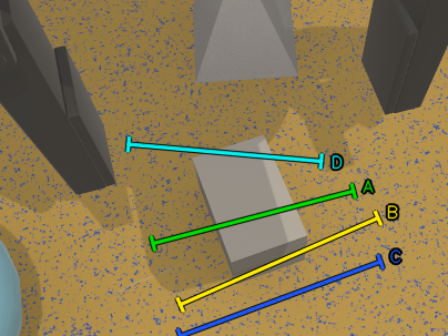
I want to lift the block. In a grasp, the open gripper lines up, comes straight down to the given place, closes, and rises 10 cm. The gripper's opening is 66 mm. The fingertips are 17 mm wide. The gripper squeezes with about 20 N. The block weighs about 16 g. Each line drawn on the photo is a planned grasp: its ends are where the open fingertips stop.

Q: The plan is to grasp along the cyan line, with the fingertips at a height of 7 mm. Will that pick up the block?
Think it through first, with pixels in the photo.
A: Open fingertips: (128, 144) and (321, 161)
Way in: clear.
The fingers overlap it by 13 mm from their tips.
They meet a corner or a slope.
That's too steep for friction to hold.
Answer: No
